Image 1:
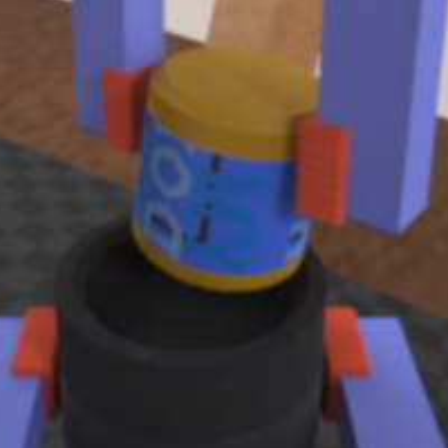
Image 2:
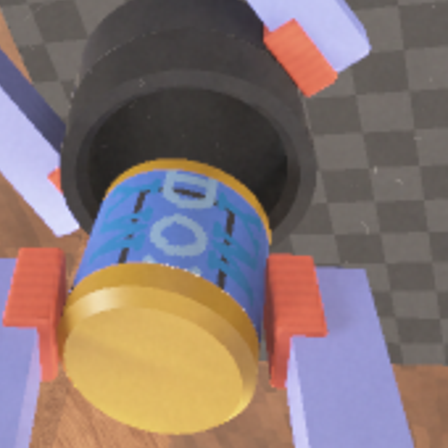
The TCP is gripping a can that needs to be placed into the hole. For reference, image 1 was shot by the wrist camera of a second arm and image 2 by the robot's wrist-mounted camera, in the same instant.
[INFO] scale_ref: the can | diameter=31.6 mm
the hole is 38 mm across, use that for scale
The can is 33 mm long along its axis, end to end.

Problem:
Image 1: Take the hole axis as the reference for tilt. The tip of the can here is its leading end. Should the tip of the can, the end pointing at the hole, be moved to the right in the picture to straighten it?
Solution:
Yes

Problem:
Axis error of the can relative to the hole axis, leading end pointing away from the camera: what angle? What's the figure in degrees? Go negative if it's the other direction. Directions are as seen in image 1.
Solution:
+5.7

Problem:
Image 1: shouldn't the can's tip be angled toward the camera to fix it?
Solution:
yes

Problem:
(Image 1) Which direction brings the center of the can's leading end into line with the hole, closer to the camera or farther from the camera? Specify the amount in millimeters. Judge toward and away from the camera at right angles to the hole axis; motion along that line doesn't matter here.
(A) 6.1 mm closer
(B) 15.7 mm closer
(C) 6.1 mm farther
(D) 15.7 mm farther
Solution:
A

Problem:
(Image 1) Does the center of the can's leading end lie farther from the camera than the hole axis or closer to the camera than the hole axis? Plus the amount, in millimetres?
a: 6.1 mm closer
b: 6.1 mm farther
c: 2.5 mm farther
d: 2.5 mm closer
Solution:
b
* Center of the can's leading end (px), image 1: [216, 239]
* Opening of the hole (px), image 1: [190, 269]
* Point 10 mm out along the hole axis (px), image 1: [190, 219]
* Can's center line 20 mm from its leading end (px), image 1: [233, 146]
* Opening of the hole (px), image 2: [187, 178]
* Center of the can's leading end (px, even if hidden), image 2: [185, 219]
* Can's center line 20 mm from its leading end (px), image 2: [166, 304]
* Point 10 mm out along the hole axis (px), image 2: [187, 216]
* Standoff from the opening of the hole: 2.5 mm
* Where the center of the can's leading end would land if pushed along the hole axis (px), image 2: [185, 210]
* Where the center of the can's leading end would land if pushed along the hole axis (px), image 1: [216, 251]
